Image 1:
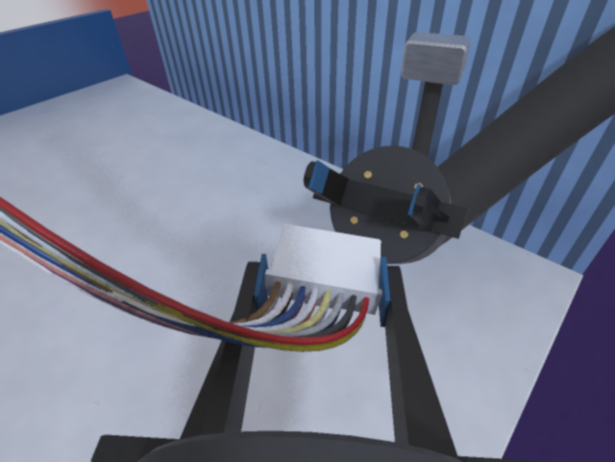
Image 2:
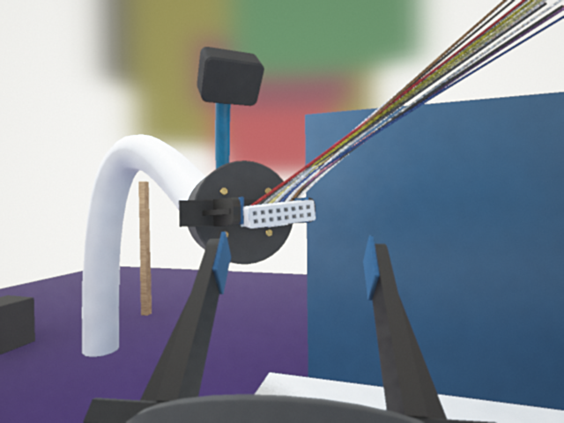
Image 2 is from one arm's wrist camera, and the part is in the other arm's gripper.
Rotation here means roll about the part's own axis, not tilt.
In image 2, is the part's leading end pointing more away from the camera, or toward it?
Toward

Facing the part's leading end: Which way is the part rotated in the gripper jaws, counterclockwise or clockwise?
Counterclockwise
